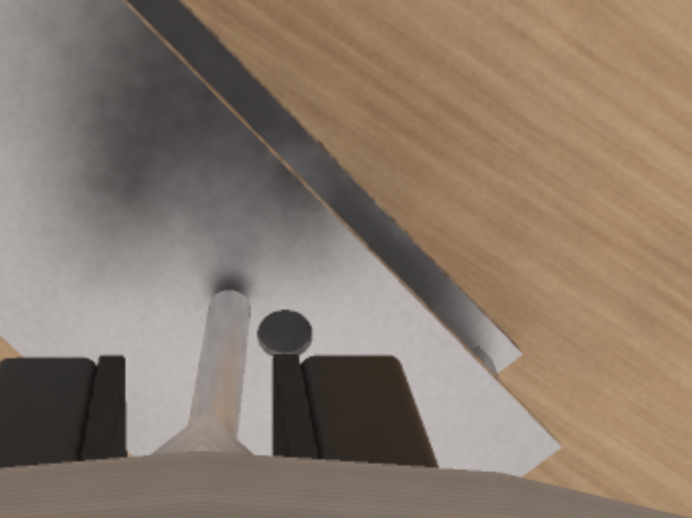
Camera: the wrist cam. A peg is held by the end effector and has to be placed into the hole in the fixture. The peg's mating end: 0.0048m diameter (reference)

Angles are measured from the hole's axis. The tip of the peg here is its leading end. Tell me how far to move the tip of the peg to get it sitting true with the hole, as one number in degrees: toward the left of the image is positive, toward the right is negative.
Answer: 3°
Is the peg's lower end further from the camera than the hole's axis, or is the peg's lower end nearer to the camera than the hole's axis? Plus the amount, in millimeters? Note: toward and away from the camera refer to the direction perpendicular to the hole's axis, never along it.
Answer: 4.5 mm nearer
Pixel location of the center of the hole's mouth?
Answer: (284, 334)
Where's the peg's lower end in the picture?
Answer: (230, 307)
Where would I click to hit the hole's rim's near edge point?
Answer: (284, 309)
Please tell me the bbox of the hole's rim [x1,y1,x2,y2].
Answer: [257, 309, 312, 359]
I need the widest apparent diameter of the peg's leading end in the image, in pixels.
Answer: 42
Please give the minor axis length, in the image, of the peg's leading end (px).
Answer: 38
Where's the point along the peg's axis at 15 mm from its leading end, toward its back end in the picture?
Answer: (220, 377)
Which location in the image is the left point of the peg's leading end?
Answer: (208, 307)
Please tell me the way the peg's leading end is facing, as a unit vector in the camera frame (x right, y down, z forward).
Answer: [0.08, -0.32, 0.94]
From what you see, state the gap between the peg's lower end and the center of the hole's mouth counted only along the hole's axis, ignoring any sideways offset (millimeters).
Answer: 1.6
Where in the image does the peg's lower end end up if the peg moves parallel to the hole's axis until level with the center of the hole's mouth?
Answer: (230, 301)
